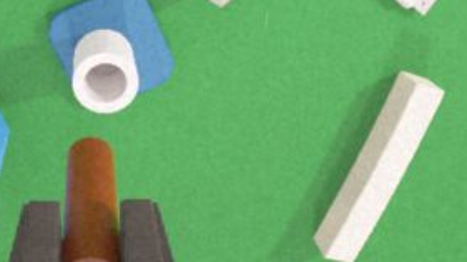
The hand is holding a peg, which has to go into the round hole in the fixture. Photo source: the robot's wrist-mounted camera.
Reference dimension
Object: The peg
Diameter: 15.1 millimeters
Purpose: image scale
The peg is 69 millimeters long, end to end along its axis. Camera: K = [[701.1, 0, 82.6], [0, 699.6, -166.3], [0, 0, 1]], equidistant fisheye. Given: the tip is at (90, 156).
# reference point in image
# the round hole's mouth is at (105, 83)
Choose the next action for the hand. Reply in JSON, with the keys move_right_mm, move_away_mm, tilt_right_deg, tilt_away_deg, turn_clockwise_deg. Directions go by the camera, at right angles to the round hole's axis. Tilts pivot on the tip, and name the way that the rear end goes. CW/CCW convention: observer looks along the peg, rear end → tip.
{"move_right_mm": 6.5, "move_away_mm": -9.0, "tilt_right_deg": 0, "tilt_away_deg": 0, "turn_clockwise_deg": 0}
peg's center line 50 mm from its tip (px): (90, 239)
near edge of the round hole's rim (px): (104, 62)
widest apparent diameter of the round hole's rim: 45 px
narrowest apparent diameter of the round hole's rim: 41 px
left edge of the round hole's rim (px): (83, 84)
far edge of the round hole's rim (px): (106, 103)
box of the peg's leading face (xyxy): [67, 136, 113, 176]
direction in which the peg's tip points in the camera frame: [0.01, -0.01, 1.00]
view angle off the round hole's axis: 21°
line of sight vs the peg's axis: 27°
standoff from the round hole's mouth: 45.5 mm
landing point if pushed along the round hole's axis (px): (89, 105)
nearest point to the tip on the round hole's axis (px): (109, 131)
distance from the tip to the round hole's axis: 11.1 mm
